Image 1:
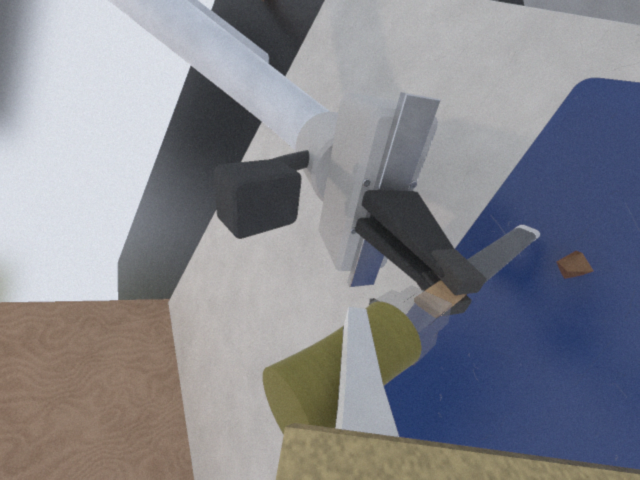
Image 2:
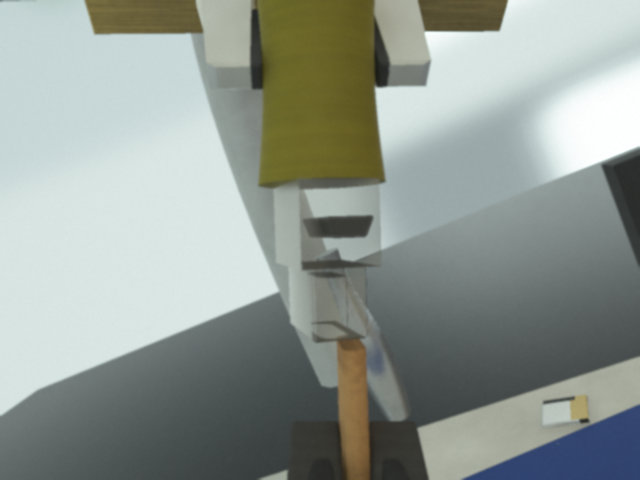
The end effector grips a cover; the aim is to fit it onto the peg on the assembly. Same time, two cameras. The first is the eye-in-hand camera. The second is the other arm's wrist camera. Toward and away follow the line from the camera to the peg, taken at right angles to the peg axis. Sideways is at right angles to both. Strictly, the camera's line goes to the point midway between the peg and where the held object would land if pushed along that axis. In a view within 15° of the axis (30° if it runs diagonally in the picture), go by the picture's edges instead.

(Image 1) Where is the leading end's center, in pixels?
[428, 303]
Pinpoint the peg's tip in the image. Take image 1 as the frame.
[426, 307]
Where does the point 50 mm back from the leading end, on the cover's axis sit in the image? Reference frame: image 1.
[328, 380]
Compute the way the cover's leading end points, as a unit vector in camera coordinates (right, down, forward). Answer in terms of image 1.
[0.75, -0.23, 0.62]
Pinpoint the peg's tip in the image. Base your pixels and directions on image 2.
[350, 342]
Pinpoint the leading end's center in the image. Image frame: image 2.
[326, 330]
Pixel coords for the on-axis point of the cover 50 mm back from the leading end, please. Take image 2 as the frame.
[316, 22]
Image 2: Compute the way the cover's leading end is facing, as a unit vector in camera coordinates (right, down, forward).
[0.03, 1.00, 0.03]
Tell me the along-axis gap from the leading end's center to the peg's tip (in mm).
2 mm
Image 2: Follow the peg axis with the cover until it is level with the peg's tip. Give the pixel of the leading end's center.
[326, 342]
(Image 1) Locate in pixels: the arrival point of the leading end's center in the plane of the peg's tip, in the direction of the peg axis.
[431, 301]
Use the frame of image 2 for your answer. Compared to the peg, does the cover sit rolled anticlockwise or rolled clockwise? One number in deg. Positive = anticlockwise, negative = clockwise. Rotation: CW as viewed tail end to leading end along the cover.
11.5
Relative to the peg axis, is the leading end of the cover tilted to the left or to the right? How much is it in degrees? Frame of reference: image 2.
Left, 0.2°
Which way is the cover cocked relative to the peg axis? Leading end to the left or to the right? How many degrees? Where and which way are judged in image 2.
Left, 0.2°
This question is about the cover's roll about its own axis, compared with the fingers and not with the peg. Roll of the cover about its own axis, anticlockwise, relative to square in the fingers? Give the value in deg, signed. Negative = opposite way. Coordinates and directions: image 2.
11.5
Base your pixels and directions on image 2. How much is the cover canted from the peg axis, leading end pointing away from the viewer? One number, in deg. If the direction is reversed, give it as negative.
-0.7
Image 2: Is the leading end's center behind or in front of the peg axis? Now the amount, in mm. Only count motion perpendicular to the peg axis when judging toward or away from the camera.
0 mm
